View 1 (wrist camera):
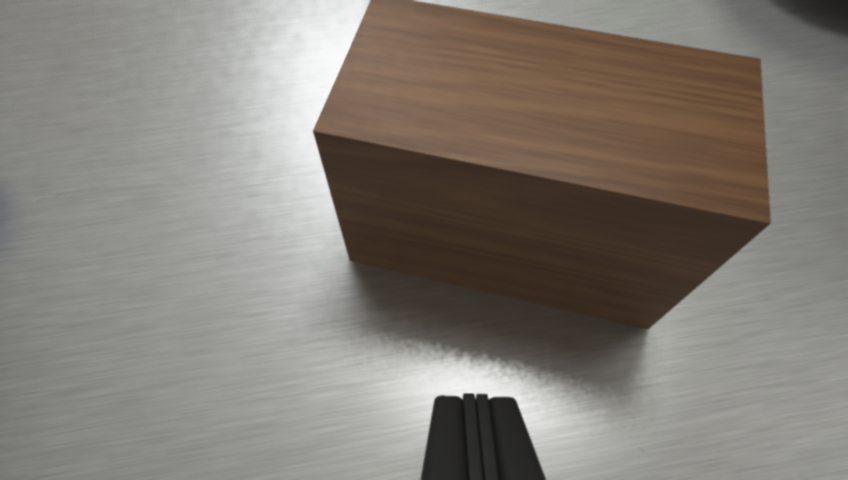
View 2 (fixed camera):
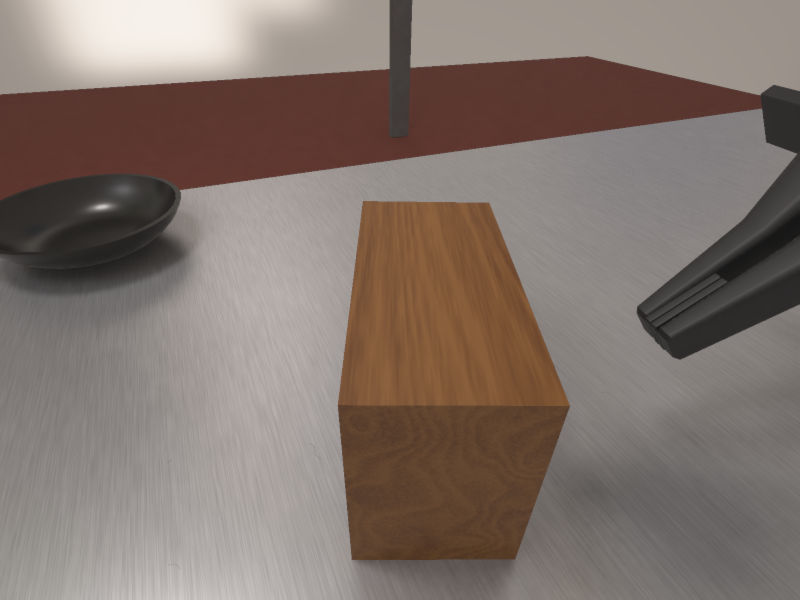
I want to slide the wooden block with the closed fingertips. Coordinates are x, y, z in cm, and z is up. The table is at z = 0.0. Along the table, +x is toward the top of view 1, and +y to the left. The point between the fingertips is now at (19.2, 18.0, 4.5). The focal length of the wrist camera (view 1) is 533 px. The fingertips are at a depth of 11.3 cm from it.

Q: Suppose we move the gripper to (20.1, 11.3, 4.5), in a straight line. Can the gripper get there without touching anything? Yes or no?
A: Yes

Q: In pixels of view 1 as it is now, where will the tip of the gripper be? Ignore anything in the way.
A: (776, 374)

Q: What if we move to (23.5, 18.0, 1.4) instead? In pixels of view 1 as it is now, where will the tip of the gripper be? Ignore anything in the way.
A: (458, 287)

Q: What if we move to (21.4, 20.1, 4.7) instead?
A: (381, 315)

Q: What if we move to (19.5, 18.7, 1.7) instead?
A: (440, 422)
